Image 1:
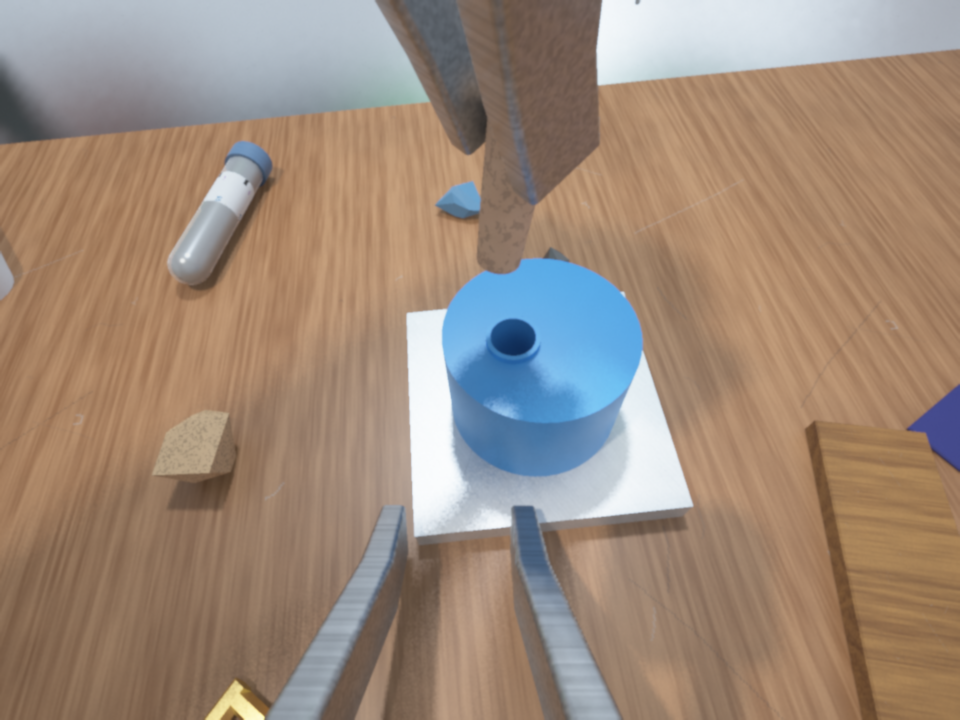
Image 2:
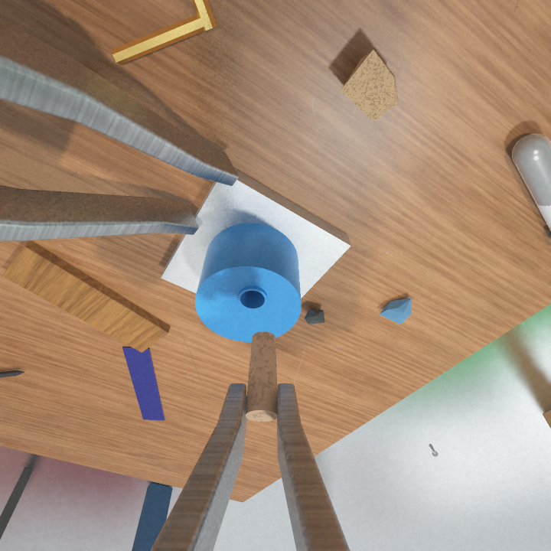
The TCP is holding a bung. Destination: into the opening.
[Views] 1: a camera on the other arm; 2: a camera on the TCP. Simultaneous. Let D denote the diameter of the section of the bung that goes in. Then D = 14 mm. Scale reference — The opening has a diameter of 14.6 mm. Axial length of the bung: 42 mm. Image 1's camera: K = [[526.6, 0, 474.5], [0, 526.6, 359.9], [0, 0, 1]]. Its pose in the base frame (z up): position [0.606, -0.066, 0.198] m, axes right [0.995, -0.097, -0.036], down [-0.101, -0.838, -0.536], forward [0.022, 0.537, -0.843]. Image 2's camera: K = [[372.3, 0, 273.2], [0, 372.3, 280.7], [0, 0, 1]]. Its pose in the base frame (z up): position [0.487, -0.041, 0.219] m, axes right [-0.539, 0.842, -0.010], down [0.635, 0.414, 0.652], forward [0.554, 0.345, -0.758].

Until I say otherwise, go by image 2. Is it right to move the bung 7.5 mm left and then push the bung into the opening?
No. Tilt the bung's tail end 9 deg toward the camera, pivoting on its leading end. Then make that move, and guide it straight in.
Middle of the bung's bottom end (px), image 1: [498, 259]
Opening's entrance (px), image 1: [513, 336]
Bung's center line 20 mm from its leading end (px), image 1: [508, 197]
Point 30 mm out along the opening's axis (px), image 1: [515, 272]
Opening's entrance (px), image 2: [252, 299]
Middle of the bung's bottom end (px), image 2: [263, 337]
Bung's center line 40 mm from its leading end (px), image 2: [261, 412]
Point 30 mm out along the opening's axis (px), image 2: [249, 338]
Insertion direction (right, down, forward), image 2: [0.01, -0.65, 0.76]
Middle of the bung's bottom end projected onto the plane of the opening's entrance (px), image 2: [265, 300]
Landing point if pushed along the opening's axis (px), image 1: [498, 321]
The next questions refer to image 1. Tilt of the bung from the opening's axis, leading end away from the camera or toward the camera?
Toward
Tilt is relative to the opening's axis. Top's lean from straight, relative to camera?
6° away from the camera.
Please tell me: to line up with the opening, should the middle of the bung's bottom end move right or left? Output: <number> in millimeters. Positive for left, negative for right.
-4.8
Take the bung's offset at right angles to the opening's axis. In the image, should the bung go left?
No
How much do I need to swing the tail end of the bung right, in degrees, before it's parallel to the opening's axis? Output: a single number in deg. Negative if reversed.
-7
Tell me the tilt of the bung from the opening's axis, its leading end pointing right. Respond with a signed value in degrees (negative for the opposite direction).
-7
